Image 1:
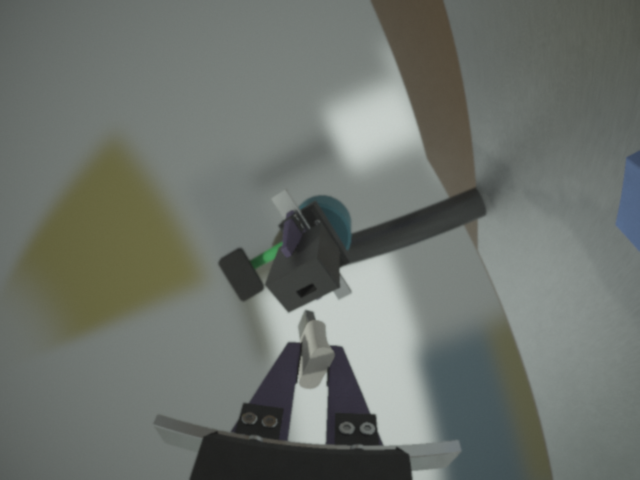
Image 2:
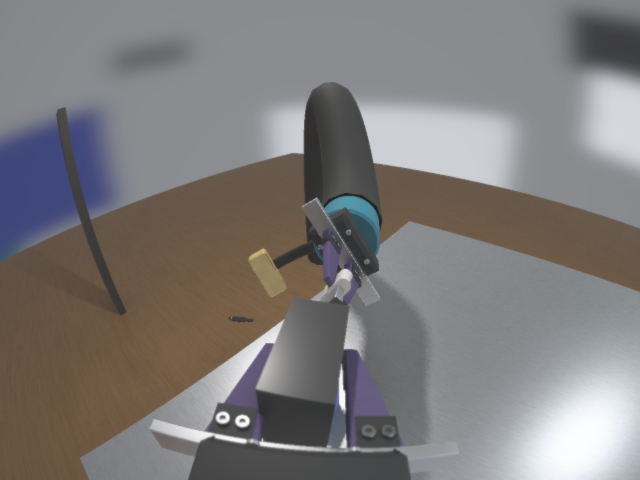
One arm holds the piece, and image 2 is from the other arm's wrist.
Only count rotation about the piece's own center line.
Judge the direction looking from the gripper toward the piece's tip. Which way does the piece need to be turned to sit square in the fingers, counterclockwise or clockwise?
counterclockwise

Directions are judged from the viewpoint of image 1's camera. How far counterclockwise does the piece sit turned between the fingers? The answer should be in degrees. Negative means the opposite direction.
-17

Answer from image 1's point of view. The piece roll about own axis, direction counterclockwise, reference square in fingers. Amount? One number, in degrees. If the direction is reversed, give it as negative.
-17

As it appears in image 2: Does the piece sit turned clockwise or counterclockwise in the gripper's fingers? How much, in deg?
counterclockwise, 17°
